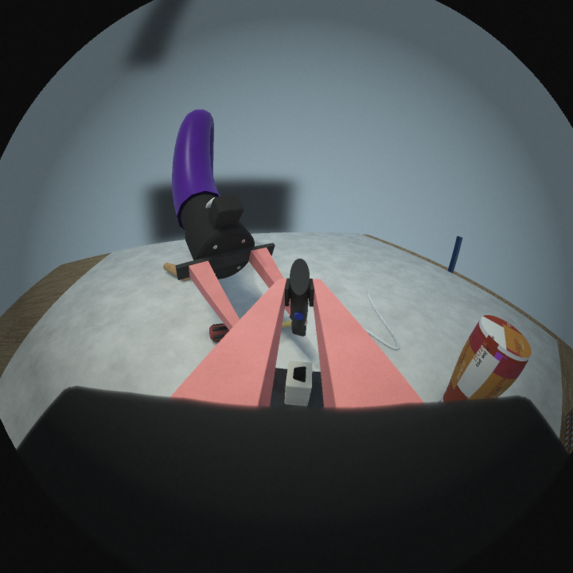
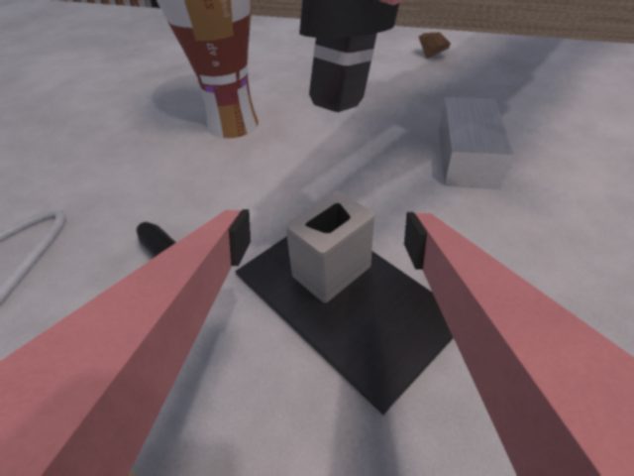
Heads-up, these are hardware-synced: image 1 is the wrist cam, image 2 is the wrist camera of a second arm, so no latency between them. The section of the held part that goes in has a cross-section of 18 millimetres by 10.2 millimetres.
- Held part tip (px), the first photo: (298, 328)
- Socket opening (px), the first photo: (299, 373)
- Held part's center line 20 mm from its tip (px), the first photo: (299, 309)
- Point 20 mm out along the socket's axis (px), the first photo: (301, 358)
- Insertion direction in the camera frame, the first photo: [-0.06, 0.89, 0.45]
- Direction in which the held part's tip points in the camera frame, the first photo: [0.00, 0.79, 0.61]
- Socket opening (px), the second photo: (330, 219)
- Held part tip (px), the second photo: (338, 104)
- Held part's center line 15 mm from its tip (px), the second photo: (346, 53)
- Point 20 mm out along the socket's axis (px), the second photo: (329, 179)
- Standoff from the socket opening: 51.6 mm
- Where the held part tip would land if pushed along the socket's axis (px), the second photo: (338, 225)
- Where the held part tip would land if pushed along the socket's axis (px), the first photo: (294, 373)
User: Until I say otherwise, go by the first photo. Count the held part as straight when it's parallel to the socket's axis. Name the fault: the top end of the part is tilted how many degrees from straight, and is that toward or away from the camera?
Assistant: 11.1 degrees toward the camera
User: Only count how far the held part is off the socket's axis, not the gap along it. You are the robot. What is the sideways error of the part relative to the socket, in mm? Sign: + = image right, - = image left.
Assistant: -4.8 mm
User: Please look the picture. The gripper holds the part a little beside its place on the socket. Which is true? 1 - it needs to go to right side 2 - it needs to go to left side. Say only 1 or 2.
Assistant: 1
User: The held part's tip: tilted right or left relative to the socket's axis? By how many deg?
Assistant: 2.6° right
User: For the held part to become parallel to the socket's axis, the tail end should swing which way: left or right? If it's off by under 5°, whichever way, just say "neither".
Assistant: neither
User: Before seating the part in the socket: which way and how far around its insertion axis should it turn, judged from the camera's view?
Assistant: clockwise 2.9°
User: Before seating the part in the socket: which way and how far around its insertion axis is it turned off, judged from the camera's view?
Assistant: counterclockwise 2.9°
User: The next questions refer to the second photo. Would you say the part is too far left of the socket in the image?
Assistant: No
